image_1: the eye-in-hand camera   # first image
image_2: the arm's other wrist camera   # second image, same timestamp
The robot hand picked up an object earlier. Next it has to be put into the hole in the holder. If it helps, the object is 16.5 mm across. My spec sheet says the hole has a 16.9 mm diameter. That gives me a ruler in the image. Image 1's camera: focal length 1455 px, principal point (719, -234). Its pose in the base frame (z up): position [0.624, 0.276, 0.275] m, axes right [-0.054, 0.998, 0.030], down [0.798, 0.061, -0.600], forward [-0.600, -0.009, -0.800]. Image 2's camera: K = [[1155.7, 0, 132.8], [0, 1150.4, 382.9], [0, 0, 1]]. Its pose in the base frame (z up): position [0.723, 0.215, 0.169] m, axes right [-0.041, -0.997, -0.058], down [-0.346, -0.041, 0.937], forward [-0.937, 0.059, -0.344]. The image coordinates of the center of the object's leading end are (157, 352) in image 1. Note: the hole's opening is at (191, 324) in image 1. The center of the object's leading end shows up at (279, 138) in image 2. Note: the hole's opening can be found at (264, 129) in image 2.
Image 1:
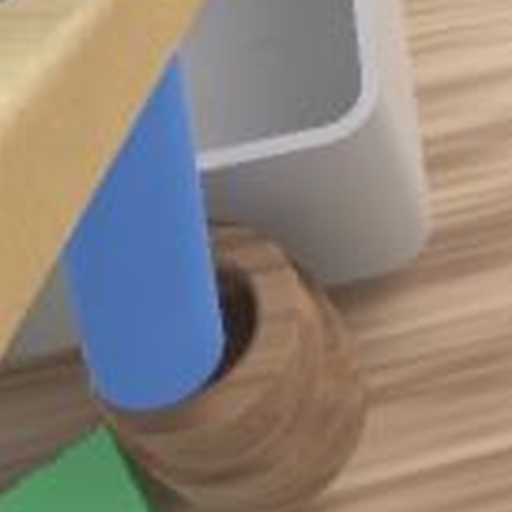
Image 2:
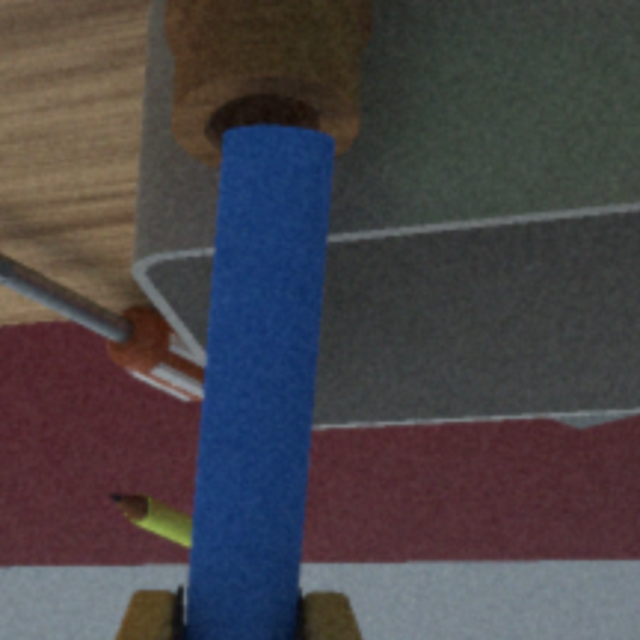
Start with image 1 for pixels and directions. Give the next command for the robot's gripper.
Tilt the object's tail end 3° to the left and 20° toward the bottom of the picture, pivoting on its tip. Move the object 0.21 cm to the right and 0.48 cm toward the top of the picture. Then slide it straight in.
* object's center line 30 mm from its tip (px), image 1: (126, 197)
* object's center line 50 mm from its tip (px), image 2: (252, 473)
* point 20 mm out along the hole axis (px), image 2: (262, 245)
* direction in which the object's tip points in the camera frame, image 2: [0.08, -1.00, -0.01]
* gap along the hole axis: 0.46 cm
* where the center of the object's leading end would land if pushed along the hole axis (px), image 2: (279, 111)
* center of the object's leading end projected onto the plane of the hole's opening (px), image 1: (167, 361)
